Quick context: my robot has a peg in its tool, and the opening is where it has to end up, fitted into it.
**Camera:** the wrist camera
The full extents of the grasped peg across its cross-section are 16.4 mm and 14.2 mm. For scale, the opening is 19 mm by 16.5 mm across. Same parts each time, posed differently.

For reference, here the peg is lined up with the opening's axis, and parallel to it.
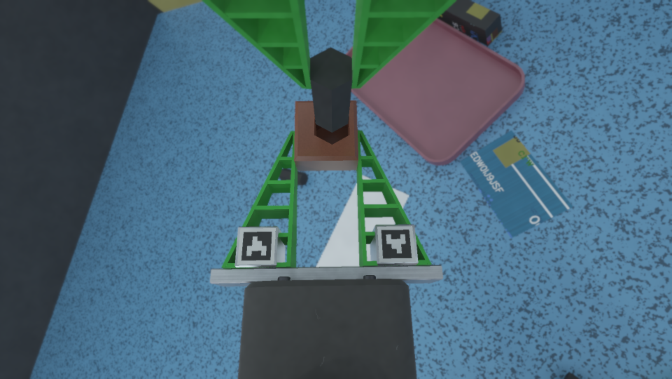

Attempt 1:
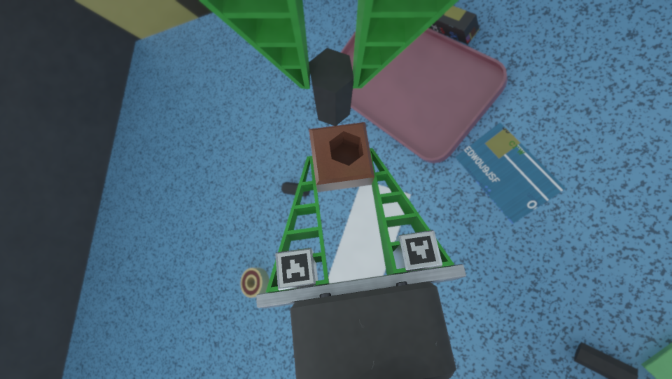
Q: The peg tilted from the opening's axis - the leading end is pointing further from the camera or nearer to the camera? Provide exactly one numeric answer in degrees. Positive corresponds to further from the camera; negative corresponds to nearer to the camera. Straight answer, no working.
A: 6
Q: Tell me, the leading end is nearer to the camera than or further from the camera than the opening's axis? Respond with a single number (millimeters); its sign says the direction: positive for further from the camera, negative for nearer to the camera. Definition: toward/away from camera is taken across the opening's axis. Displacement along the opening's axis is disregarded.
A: 8.2
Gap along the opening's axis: 27.1 mm

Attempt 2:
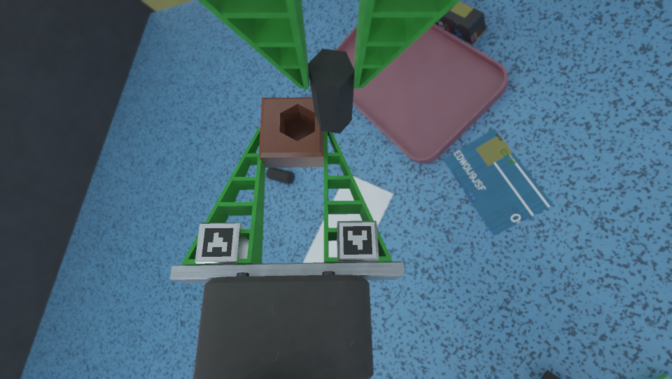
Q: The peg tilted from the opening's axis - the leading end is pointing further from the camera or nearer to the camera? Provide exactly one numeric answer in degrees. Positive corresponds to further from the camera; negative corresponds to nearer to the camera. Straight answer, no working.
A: -3
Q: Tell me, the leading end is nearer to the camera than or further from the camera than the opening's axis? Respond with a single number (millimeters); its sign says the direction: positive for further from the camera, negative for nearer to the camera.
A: -4.9
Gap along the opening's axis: 10.9 mm

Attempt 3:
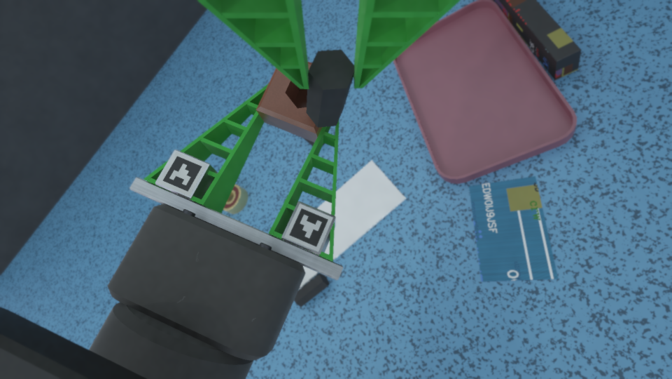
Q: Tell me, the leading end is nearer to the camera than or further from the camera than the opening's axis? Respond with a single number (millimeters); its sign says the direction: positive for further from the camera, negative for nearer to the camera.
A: -12.5
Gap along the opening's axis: 1.3 mm

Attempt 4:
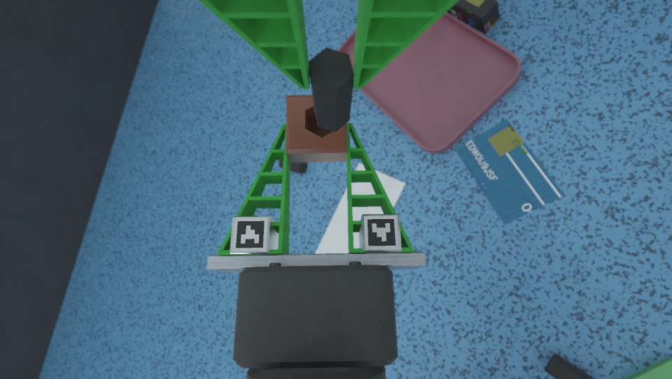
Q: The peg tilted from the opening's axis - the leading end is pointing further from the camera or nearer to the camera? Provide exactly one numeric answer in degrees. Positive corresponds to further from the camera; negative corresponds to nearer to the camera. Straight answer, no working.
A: -2
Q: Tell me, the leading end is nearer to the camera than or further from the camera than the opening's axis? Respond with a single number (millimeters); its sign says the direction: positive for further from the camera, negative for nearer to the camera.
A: -5.6
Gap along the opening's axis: 16.9 mm

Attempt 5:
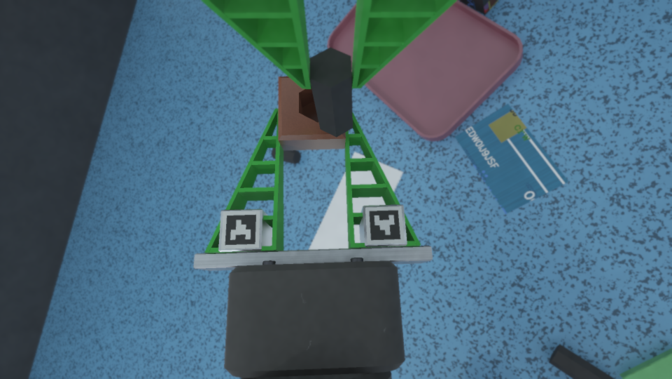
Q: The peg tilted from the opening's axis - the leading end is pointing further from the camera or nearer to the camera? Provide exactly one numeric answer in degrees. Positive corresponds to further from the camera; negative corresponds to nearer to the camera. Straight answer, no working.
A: -9
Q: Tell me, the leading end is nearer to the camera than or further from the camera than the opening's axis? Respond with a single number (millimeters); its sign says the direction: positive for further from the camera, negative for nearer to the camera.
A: -9.6
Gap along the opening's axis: 2.1 mm

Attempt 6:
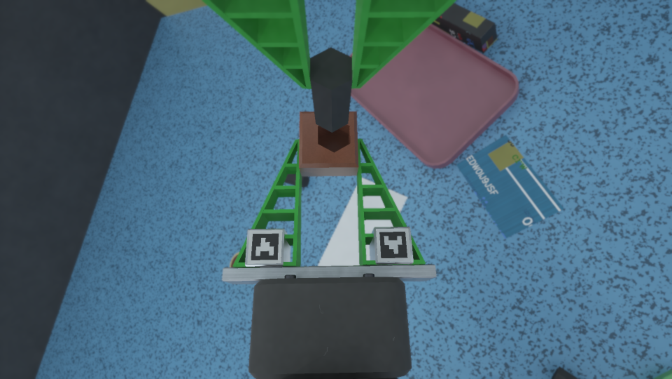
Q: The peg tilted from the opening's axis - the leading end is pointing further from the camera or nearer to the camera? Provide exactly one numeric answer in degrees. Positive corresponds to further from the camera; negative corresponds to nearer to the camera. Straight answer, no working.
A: 0
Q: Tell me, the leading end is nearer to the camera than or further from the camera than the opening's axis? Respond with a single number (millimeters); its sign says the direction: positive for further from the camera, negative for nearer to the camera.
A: -0.5
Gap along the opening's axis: 23.8 mm

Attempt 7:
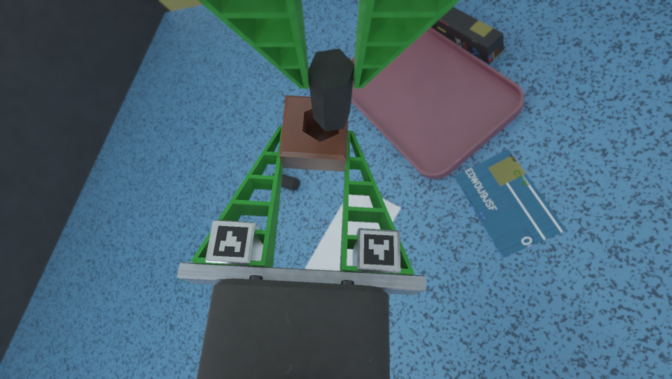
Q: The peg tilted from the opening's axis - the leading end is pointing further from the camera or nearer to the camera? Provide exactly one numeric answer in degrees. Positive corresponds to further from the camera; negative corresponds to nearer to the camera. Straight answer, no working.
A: 2
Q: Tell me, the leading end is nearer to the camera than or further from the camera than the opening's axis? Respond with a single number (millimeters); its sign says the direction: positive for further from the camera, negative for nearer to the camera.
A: 1.1
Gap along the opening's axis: 5.3 mm
